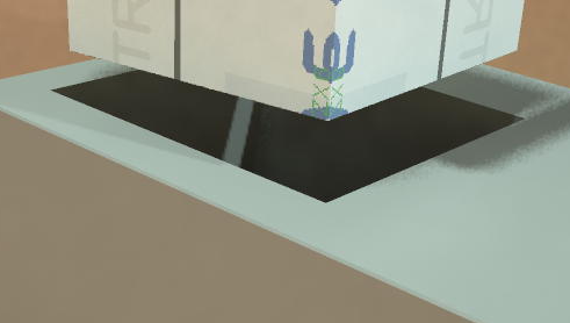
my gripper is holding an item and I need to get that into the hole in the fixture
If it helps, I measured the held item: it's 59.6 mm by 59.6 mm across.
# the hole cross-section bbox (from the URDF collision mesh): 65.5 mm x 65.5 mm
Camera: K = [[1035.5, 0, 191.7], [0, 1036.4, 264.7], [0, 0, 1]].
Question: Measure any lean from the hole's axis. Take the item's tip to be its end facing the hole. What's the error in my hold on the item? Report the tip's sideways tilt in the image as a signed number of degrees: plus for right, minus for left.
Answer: 4°

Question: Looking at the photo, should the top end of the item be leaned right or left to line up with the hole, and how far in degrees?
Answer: Right, 4°

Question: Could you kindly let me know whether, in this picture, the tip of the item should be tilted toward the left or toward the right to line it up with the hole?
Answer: The tip should be tilted toward the left.
